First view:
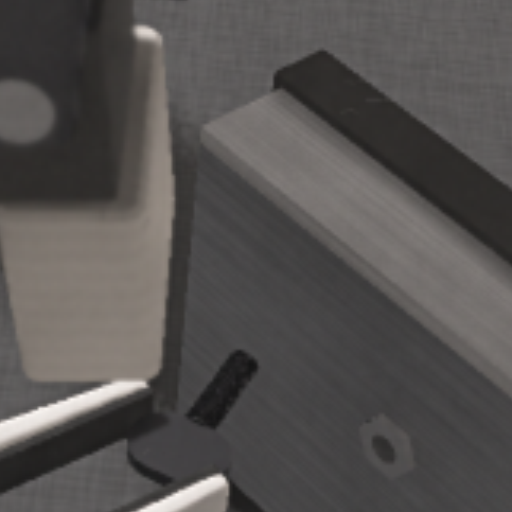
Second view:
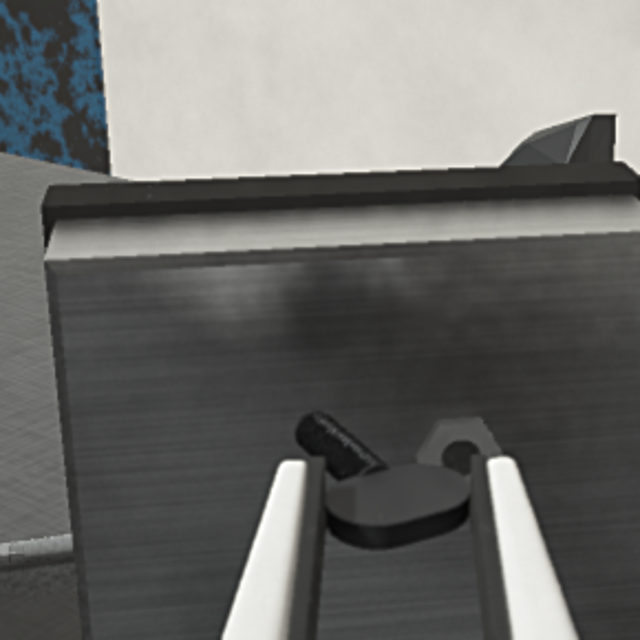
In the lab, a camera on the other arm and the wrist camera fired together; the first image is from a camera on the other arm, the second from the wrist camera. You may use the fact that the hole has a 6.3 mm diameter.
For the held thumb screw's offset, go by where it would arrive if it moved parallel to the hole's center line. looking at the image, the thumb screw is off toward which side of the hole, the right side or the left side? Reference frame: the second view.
the left side
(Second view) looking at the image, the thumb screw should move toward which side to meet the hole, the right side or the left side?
the right side
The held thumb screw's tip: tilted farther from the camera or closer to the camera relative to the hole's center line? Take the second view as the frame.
Closer
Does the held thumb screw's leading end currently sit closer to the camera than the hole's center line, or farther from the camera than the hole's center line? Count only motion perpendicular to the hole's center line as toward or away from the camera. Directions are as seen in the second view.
Closer
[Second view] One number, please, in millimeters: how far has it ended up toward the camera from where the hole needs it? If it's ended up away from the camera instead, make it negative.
+19.3 mm
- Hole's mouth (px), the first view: (383,449)
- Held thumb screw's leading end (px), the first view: (244,361)
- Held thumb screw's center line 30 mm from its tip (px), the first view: (163,474)
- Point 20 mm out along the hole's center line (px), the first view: (306,501)
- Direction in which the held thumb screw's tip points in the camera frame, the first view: [0.44, -0.69, 0.57]
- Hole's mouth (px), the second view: (461,458)
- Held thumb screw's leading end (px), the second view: (313,429)
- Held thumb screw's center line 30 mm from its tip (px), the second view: (419,524)
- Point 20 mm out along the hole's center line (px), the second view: (486,520)
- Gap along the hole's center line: 15.6 mm
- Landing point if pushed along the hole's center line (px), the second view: (304,385)
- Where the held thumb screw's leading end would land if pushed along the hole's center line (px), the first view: (306,324)
